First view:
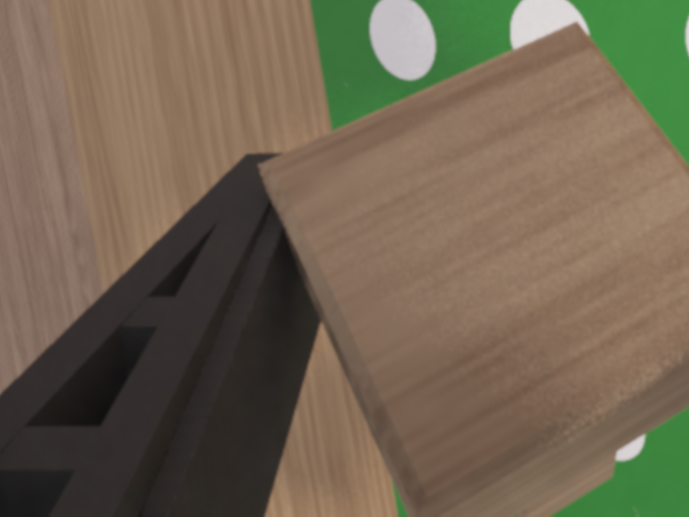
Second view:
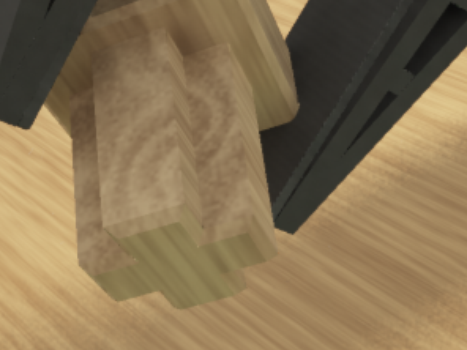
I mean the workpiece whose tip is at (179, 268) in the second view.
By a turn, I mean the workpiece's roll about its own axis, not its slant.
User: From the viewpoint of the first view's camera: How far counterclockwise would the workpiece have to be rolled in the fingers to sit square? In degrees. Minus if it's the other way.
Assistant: -29
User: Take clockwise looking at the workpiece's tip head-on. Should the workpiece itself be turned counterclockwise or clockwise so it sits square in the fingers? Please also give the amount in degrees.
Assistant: Counterclockwise, 29 deg
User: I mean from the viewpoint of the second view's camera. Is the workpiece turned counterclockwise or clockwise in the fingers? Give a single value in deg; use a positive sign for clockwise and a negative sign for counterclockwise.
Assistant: 29
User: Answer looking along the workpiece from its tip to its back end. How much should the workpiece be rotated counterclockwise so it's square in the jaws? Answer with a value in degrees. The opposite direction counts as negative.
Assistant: 29
